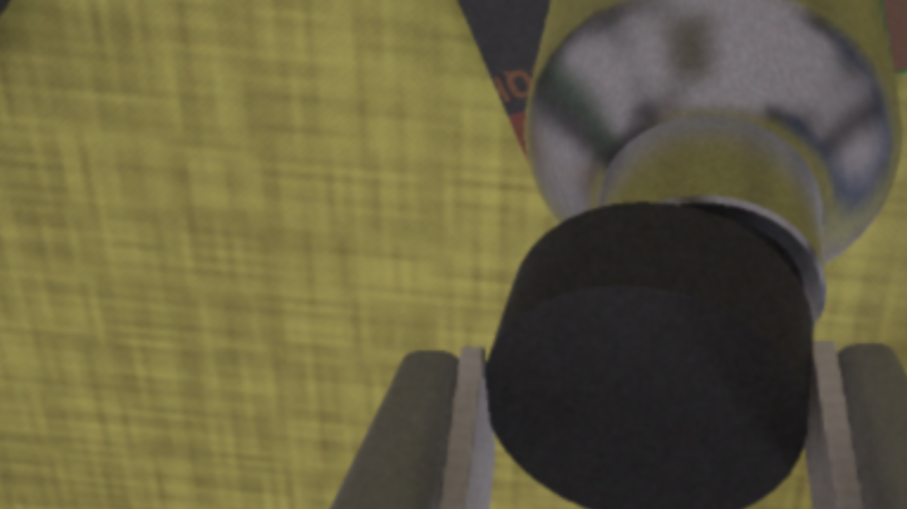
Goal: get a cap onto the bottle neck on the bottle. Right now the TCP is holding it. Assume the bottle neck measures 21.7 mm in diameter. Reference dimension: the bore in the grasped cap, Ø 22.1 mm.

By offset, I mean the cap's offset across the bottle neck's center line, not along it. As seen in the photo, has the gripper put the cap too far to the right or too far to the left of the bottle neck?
It has put it too far to the left.
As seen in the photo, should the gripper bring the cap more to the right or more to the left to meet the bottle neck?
It should bring it more to the right.
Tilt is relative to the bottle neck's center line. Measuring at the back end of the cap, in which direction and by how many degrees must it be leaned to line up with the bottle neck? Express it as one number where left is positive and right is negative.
-4.5°
